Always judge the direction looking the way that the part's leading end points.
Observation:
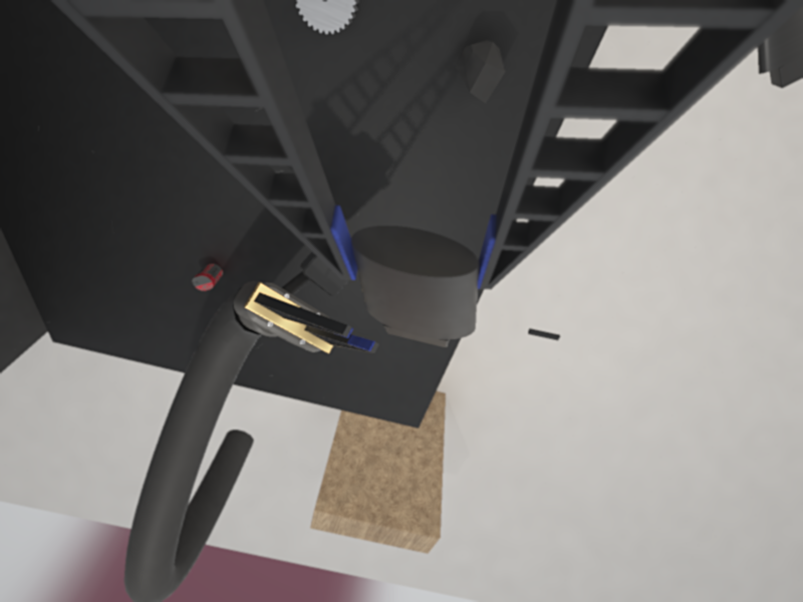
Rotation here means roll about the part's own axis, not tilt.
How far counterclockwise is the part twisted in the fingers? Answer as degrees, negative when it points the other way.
-9
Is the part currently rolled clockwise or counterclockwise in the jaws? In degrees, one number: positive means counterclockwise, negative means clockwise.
-9
